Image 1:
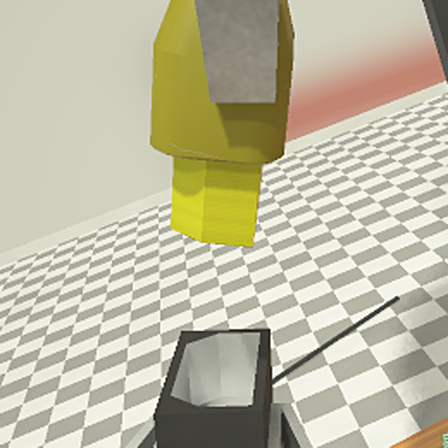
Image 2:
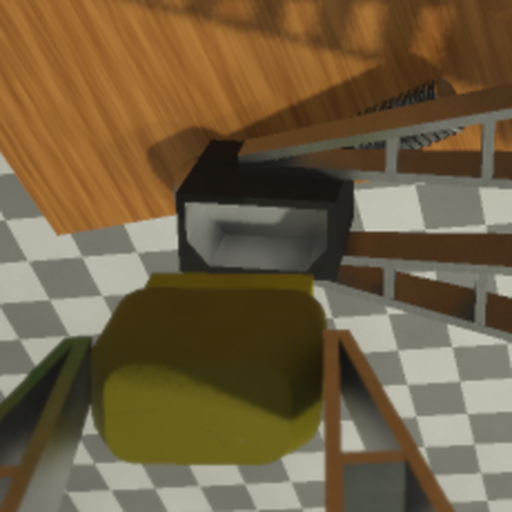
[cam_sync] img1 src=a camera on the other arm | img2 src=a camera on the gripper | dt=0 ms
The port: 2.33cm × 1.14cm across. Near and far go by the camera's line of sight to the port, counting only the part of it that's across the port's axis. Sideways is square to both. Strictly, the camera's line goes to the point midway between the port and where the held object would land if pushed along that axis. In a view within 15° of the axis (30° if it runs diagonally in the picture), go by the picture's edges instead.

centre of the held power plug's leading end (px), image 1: (218, 210)
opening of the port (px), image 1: (217, 366)
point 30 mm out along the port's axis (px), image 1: (204, 170)
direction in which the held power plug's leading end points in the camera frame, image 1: [-0.12, 0.92, 0.38]
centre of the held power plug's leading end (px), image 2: (234, 308)
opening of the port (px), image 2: (256, 237)
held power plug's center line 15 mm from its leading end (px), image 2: (217, 356)
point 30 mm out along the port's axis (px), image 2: (210, 339)
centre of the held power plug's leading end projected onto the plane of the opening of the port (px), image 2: (268, 228)
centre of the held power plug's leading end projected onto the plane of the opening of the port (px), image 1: (228, 373)

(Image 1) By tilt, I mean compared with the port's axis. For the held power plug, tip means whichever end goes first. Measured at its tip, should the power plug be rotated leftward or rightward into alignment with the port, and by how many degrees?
Rightward, 7°

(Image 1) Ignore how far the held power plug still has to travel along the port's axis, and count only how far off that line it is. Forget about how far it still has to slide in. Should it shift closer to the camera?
No

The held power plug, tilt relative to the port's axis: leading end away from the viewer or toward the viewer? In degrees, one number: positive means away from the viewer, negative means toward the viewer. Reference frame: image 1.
+6
